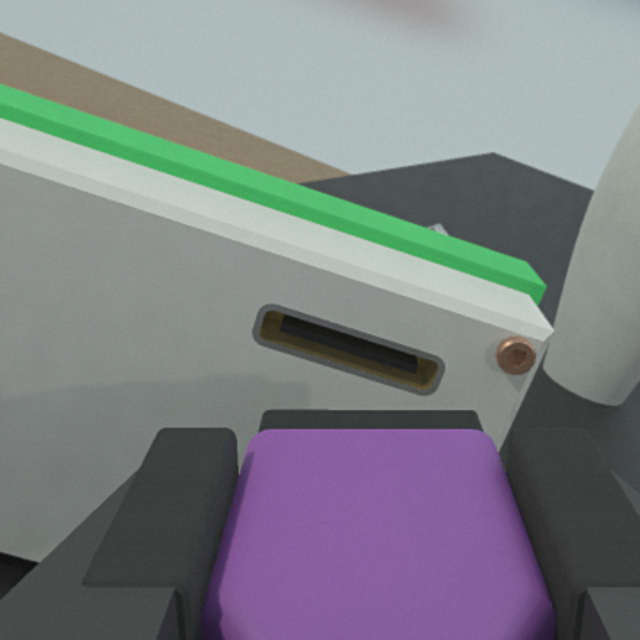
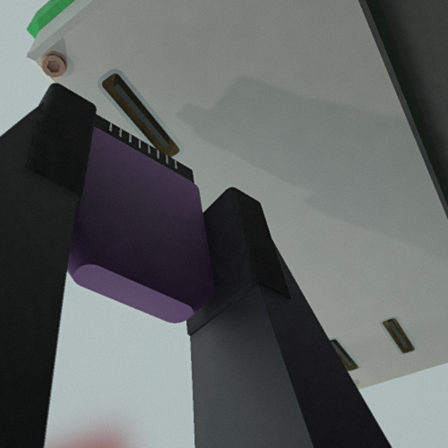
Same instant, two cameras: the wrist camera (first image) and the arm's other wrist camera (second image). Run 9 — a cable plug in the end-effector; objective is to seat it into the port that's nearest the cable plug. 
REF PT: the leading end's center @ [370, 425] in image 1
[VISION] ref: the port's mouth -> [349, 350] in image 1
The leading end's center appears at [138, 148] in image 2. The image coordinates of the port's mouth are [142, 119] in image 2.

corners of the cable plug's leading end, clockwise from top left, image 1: [261, 408], [478, 408], [476, 442], [263, 441]
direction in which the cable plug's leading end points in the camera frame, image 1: [0.00, -0.30, 0.95]
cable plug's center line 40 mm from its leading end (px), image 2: [135, 276]
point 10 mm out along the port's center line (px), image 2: [142, 137]
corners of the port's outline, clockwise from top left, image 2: [99, 83], [116, 71], [181, 151], [166, 160]
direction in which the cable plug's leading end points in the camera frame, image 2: [0.00, -0.65, 0.76]
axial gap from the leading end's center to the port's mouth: 21 mm
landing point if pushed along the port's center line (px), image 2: [138, 107]
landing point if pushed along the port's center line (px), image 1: [367, 363]
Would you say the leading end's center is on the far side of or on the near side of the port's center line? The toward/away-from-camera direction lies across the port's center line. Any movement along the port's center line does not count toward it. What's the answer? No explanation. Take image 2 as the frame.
near side
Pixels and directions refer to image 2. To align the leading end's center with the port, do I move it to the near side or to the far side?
far side
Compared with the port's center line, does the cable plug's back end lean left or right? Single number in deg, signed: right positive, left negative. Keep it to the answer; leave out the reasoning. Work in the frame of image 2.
0
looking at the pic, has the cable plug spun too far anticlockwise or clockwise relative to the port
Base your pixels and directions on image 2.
anticlockwise
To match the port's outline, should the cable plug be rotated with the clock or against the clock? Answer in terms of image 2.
with
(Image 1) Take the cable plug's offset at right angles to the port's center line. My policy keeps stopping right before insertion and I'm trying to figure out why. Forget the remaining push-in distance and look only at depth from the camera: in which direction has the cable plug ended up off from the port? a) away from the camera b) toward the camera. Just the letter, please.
a
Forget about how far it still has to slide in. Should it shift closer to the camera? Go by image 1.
Yes
